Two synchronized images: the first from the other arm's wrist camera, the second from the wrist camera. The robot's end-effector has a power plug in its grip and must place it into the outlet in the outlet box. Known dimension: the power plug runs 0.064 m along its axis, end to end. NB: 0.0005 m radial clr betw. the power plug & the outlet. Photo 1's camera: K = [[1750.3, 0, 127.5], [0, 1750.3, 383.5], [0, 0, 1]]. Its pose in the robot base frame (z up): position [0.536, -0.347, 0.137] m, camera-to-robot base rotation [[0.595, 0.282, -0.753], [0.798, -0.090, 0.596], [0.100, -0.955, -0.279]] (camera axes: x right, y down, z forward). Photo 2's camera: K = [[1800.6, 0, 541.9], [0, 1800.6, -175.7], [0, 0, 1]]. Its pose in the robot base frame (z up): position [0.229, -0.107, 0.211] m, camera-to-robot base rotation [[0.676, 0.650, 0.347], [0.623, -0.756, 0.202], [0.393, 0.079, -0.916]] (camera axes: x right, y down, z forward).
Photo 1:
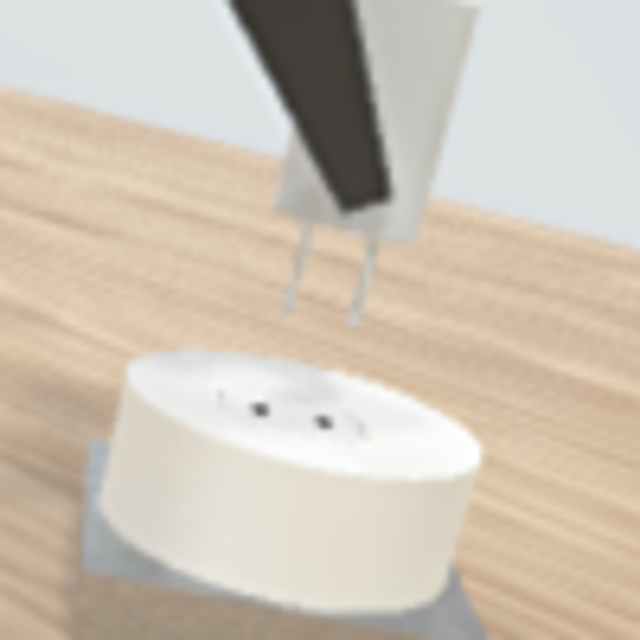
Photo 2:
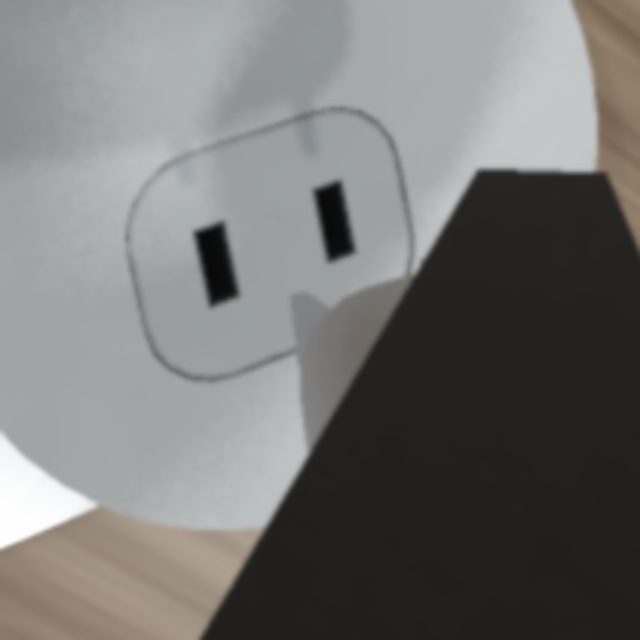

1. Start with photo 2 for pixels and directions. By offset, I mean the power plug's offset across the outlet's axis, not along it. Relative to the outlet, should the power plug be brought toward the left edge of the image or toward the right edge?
It should be brought toward the left edge.
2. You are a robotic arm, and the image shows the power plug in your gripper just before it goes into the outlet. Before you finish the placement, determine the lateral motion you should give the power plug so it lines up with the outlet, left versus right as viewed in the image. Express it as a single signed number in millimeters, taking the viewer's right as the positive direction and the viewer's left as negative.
-0.7 mm
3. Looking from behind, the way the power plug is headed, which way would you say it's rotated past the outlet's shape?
Clockwise.
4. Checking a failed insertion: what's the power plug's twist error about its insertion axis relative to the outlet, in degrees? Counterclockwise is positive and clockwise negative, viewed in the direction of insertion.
-6°
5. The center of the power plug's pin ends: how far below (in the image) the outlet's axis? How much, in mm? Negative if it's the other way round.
0.8
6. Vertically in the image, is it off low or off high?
Low
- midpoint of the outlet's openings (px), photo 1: (291, 415)
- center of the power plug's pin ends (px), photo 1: (319, 317)
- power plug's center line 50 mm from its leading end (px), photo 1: (387, 57)
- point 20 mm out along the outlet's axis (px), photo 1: (316, 317)
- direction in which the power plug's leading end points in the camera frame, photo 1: [-0.22, 0.95, 0.24]
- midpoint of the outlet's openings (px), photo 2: (276, 242)
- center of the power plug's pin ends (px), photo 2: (365, 308)
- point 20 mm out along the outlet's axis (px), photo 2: (356, 299)
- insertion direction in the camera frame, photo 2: [-0.49, -0.06, 0.87]
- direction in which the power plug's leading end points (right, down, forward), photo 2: [-0.49, -0.02, 0.87]
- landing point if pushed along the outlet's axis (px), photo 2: (283, 249)
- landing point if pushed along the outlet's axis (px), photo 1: (294, 417)
